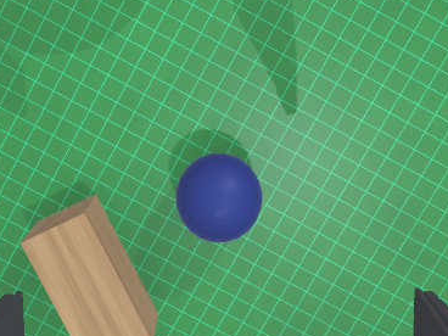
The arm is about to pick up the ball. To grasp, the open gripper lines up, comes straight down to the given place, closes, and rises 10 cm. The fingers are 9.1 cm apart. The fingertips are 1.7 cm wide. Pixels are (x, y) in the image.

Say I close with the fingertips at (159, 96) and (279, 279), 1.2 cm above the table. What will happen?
It's held firmly, and lifts cleanly.
